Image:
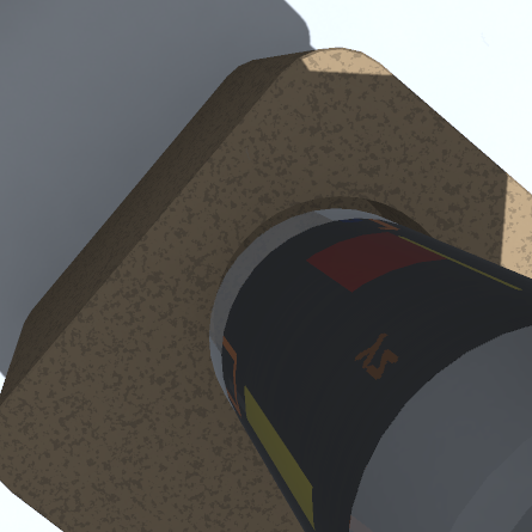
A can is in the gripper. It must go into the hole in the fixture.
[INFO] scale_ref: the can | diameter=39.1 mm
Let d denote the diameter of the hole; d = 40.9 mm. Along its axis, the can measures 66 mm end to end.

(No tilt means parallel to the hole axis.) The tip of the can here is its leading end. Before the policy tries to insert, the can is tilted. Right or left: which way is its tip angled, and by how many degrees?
Left, 5 degrees
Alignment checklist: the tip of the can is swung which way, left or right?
left
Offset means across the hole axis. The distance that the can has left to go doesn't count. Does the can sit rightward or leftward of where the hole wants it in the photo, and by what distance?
Leftward, 3 mm
